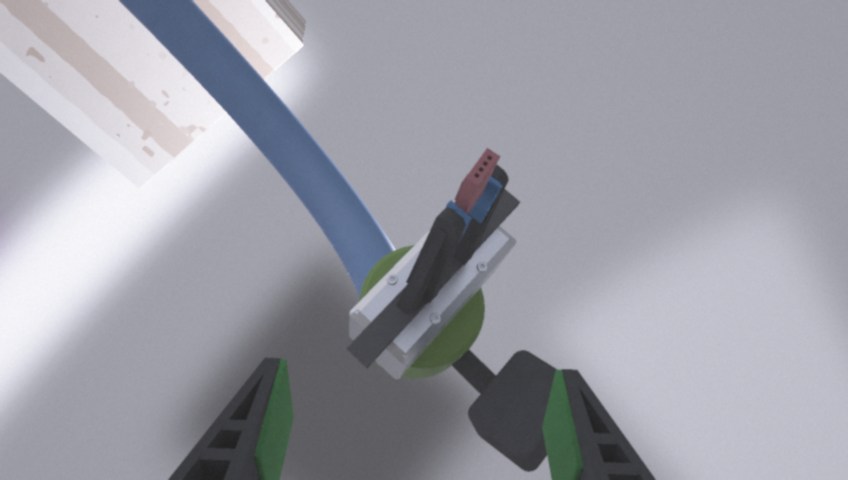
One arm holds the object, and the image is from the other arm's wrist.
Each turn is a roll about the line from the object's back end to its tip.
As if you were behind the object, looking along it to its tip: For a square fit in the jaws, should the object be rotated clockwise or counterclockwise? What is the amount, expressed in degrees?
8° counterclockwise

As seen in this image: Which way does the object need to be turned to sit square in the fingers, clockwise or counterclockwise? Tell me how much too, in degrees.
8° clockwise

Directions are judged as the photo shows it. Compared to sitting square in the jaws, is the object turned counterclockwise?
yes

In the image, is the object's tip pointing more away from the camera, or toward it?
toward
